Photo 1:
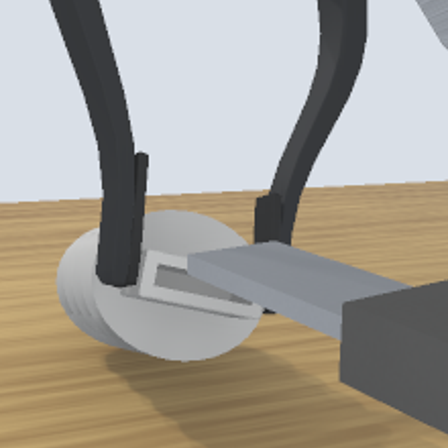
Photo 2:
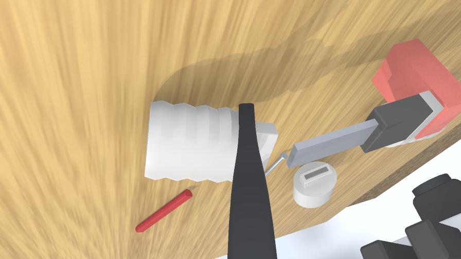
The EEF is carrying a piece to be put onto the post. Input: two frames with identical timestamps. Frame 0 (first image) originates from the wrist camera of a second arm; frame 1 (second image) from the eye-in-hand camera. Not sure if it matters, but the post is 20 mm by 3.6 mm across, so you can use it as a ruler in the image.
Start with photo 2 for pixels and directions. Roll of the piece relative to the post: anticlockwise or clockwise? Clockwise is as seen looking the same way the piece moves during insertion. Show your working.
Across its leading end, its midline runs from (261, 167) to (276, 128)
Matched to the post, that would run from (260, 161) to (278, 134)
So it's rolled about 18° anticlockwise
Answer: anticlockwise
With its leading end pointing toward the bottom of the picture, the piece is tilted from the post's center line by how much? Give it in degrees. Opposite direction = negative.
20
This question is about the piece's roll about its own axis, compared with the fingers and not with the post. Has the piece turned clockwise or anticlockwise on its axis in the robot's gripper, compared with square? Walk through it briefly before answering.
Across its leading end, its midline runs from (261, 167) to (276, 128)
Square in the fingers, that would run from (261, 166) to (276, 129)
So it's rolled about 2° anticlockwise
Answer: anticlockwise
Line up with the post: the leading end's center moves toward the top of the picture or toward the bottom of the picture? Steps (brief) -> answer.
Leading end at (268, 148), post at (291, 156)
Gap along the axis ≈ 8.8 mm
Pushed straight on, it lands at (284, 143)
Its miss has a component of 14.5 px toward the top of the picture
Scale that way ≈ 2.04 px/mm
Offset = 14.5 / 2.04 = 7.1 mm
Answer: down
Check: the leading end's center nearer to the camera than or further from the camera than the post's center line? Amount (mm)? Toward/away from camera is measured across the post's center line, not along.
further, 3.0 mm
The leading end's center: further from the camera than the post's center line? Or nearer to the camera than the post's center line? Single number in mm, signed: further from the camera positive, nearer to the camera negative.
3.0
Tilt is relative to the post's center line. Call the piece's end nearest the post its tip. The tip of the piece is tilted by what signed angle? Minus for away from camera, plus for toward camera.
-6°
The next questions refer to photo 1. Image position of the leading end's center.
(205, 285)
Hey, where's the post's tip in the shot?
(232, 256)
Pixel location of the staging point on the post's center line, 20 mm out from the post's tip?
(175, 235)
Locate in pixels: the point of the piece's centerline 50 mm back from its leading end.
(137, 286)
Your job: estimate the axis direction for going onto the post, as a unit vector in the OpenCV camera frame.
[0.60, 0.20, -0.77]
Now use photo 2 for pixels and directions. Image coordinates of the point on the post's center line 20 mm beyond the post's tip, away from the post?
(253, 169)
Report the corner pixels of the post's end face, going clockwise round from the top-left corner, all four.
(294, 143), (297, 150), (289, 168), (286, 162)
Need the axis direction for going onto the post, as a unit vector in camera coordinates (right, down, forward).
[0.94, -0.27, 0.22]
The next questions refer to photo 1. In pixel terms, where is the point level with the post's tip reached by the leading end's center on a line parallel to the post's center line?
(231, 296)
